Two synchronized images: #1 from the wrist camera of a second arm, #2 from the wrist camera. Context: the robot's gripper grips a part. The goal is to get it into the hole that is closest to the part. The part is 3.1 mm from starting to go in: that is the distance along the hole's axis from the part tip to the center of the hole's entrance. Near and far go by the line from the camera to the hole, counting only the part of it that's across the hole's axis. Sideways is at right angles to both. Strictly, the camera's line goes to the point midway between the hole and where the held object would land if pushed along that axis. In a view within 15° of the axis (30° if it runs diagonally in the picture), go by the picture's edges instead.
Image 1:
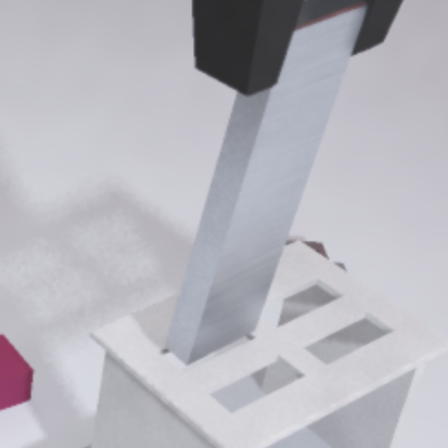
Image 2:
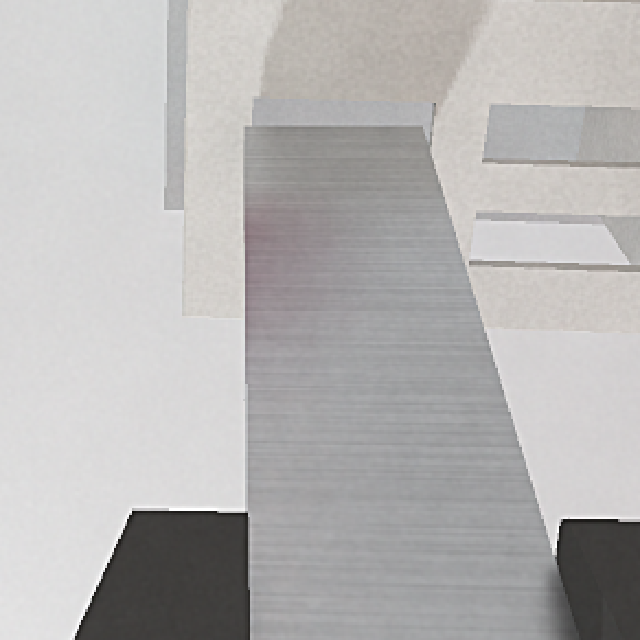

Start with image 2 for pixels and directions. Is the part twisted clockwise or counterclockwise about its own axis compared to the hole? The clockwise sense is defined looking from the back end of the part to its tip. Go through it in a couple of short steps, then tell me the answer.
Across its tip, its midline runs from (248, 148) to (414, 149)
Matched to the hole, that would run from (248, 146) to (414, 151)
So it's rolled about 2° counterclockwise
Answer: Counterclockwise
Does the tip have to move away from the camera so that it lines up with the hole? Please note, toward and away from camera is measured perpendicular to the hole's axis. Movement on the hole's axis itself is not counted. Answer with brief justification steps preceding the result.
Image 2: tip at (331, 149), hole at (341, 129)
Image 1: tip at (209, 340), hole at (207, 344)
Let g be the gap along the axis, d the offset away from image 2's camera, and s the offset to the right in image 2
s ≈ -1.7 mm
In image 2 it looks 2.0 mm out along the axis: 0.35 g + 0.94 d + 0.01 s = 2.0
In image 1 it looks 1.1 mm out along the axis: 0.77 g - 0.25 d + 0.59 s = 1.1
Solving: g = 3.1 mm, d = 1.0 mm
Answer: No
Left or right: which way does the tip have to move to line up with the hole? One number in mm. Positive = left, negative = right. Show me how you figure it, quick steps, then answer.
Tip at (331, 149), hole at (341, 129)
Gap along the axis ≈ 3.1 mm
Pushed straight in, it lands at (329, 140)
Its miss has a component of 14.1 px left
Scale that way ≈ 8.25 px/mm
Offset = 14.1 / 8.25 = 1.7 mm
Answer: -1.7
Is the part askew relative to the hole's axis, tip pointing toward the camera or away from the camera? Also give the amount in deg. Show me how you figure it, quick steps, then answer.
If it were straight, the part would be seen about 21° from end-on
It's seen about 26° from end-on
Its back end leans 26 - 21 = 5° away from the camera, so its tip points toward the camera
Answer: Toward, 5°
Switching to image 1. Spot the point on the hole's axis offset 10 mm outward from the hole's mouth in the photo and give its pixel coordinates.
(214, 310)
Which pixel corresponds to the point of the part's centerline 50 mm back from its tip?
(266, 159)
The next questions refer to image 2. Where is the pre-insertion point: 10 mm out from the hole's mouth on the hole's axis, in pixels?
(348, 159)
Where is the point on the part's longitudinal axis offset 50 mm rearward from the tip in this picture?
(368, 402)
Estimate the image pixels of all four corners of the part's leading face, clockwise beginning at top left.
(248, 127), (416, 127), (413, 170), (247, 169)
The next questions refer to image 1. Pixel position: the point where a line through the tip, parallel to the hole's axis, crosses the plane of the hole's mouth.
(207, 350)
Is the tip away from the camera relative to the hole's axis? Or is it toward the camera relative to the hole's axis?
Toward
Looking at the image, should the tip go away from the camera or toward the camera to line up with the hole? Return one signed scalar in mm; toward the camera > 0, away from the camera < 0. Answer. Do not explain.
-2.0
